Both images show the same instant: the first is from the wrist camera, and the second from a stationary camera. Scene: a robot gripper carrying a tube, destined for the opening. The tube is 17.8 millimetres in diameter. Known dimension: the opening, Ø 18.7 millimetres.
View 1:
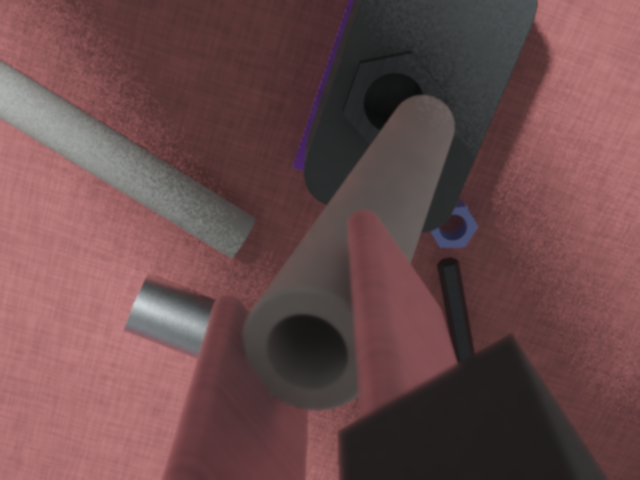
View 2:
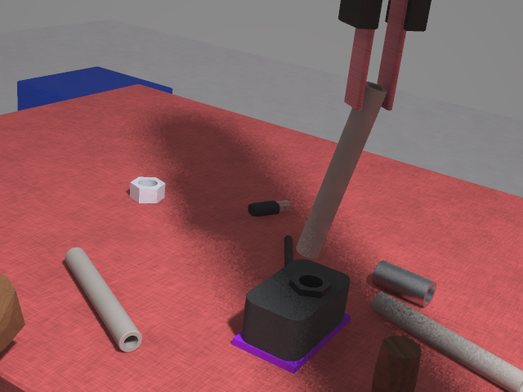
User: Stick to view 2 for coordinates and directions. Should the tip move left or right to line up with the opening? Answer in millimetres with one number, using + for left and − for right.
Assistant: -6.0
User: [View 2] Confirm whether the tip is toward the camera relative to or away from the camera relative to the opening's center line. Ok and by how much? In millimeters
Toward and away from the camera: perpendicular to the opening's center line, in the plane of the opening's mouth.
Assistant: away, 2.4 mm
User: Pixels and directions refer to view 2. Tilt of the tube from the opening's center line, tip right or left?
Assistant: left
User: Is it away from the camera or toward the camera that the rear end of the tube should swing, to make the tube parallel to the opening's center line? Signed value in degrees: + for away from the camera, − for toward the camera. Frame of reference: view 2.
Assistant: 2
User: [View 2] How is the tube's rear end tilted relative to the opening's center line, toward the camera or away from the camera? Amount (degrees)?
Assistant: toward, 2 degrees
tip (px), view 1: (422, 126)
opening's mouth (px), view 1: (394, 103)
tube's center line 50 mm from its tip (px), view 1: (398, 174)
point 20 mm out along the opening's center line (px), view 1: (399, 118)
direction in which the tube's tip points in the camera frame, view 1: [0.22, -0.34, 0.91]
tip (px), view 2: (307, 251)
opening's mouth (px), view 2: (310, 281)
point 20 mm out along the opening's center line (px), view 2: (314, 258)
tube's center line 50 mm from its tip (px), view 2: (330, 195)
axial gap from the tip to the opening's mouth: 23.3 mm
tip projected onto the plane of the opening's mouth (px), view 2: (303, 278)
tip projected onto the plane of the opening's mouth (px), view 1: (414, 109)
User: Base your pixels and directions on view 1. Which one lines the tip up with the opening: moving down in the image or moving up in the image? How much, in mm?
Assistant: up, 1.7 mm
